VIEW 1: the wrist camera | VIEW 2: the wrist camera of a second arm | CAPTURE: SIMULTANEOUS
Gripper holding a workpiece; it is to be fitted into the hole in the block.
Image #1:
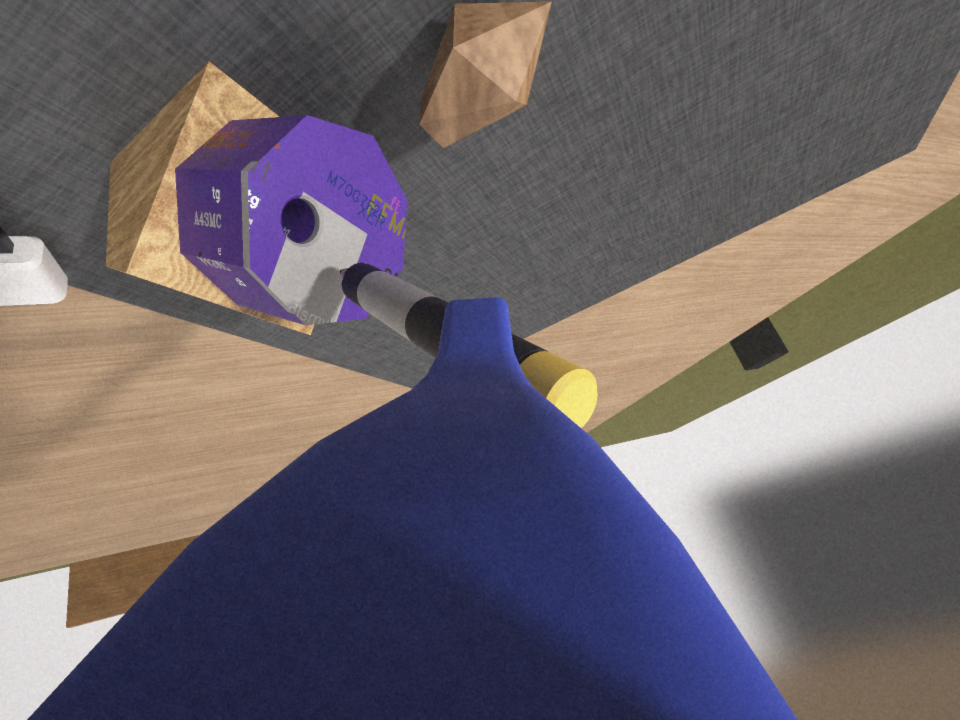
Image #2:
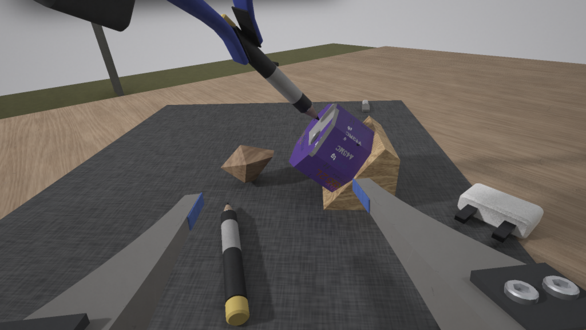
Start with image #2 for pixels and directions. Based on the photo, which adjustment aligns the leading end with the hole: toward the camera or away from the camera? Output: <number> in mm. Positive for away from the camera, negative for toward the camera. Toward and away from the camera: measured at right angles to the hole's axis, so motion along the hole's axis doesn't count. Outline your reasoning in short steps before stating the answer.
Image #2: leading end at (319, 119), hole at (314, 137)
Image #1: leading end at (341, 271), hole at (303, 221)
Let g be the gap along the axis, d the offset away from image #2's camera, and s the offset downward in image #2
s ≈ -11.7 mm
In image #2 it looks 4.8 mm out along the axis: 0.97 g + 0.25 d + 0.01 s = 4.8
In image #1 it looks 10.7 mm out along the axis: 0.58 g + 0.81 d + 0.06 s = 10.7
Solving: g = 1.8 mm, d = 12.8 mm
Answer: -12.8

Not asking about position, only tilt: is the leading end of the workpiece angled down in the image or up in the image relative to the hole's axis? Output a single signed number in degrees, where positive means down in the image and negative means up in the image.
+6

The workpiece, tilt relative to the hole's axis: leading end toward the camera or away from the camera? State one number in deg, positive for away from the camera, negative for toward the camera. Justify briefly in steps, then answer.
If it were straight, the workpiece would be seen about 77° from end-on
It's seen about 57° from end-on
Its back end leans 77 - 57 = 20° toward the camera, so its leading end points away from the camera
Answer: +20
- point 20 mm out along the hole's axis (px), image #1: (354, 227)
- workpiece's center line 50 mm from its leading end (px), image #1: (424, 319)
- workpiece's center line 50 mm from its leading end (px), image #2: (272, 73)
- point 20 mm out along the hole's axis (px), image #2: (291, 120)
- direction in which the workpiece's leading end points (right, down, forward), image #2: [0.65, 0.50, 0.57]
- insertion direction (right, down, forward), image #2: [0.81, 0.54, 0.25]
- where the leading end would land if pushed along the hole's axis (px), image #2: (320, 121)
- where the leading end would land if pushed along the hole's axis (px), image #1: (337, 270)

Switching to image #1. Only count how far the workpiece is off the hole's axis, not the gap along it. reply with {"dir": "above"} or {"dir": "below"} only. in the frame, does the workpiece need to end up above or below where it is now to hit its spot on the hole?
{"dir": "above"}

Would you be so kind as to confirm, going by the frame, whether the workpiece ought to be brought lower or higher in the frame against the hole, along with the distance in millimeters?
Higher, 11.7 mm
